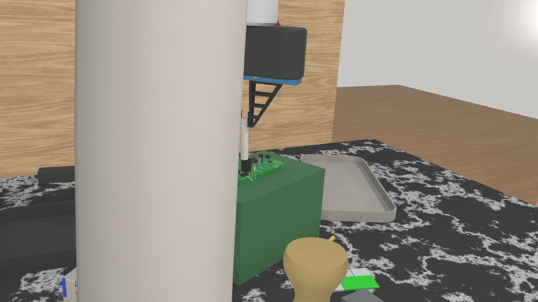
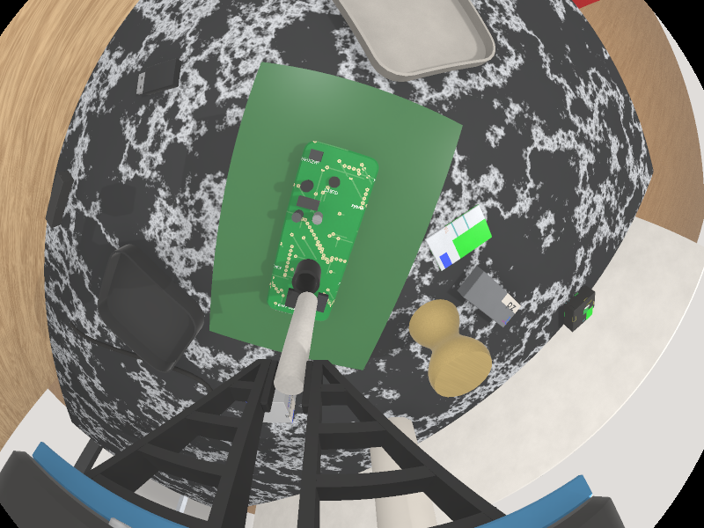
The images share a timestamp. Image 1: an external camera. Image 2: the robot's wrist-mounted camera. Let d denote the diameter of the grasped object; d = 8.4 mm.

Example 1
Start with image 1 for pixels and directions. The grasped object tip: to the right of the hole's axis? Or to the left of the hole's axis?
left
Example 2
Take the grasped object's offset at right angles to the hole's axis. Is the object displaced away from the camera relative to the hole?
No
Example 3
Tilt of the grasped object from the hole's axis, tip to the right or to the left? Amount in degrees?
2 degrees right
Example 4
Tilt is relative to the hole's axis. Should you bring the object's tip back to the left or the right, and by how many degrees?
The left, 2°
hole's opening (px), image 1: (246, 159)
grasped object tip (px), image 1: (244, 158)
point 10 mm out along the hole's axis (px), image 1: (246, 150)
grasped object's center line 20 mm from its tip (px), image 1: (244, 141)
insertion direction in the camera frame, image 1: [-0.05, 0.95, 0.30]
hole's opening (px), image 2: (305, 283)
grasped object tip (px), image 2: (307, 300)
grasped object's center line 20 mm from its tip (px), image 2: (301, 329)
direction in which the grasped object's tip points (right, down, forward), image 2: [0.02, -0.39, 0.92]
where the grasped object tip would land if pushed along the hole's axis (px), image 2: (308, 297)
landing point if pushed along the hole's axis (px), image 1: (244, 161)
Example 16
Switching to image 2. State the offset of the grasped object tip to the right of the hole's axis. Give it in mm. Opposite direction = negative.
2.2
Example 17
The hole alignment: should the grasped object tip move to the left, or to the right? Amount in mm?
2.2 mm left
